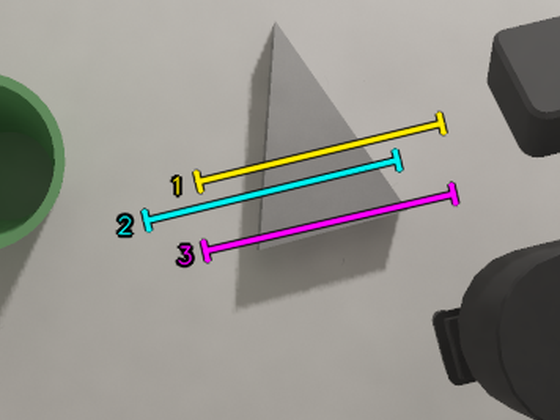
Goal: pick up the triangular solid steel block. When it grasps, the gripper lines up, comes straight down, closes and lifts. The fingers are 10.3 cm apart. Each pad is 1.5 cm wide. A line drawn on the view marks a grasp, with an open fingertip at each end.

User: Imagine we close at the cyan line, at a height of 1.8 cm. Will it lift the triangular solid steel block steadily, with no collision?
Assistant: No.
